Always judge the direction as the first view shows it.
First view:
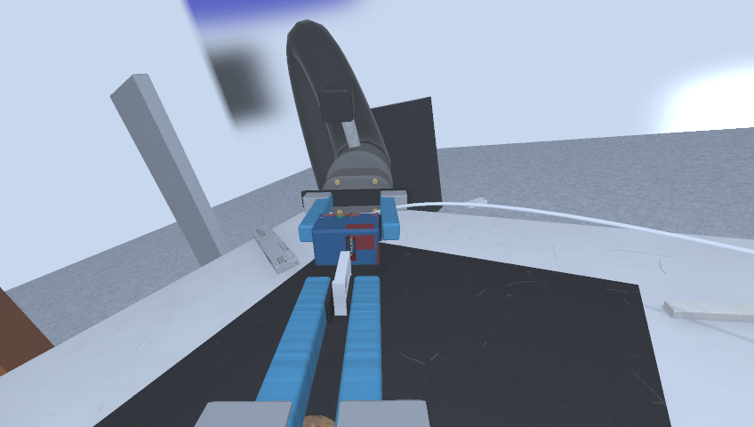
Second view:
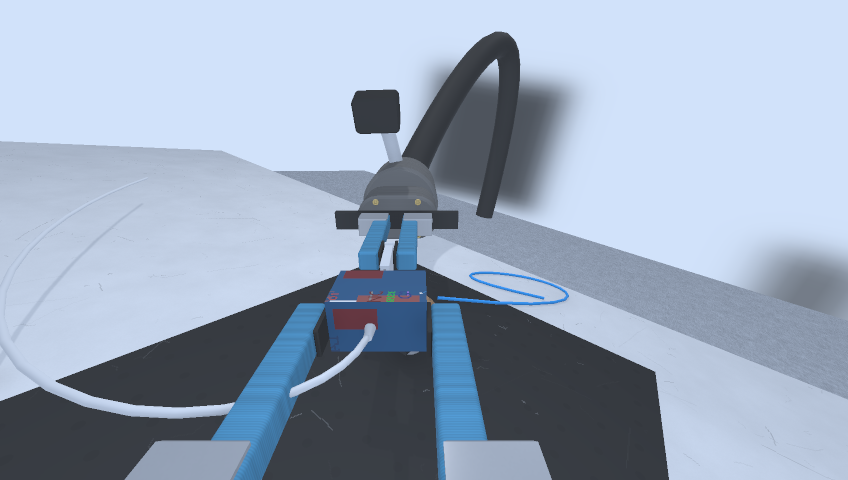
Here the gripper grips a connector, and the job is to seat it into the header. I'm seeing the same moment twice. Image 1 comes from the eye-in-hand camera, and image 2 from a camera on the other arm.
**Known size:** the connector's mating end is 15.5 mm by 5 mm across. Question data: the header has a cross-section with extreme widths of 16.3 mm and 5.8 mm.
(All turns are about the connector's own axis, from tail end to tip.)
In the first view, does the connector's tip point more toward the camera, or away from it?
away
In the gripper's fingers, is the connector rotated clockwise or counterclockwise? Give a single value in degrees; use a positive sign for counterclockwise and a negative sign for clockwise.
0
